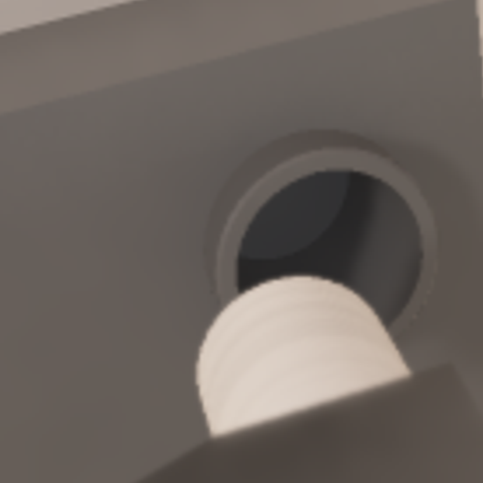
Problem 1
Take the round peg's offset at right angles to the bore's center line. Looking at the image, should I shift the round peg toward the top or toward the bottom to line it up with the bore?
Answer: Shift it toward the top of the image.
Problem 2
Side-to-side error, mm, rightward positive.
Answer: -9 mm
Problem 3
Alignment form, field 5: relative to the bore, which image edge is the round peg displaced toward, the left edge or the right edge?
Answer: Left edge
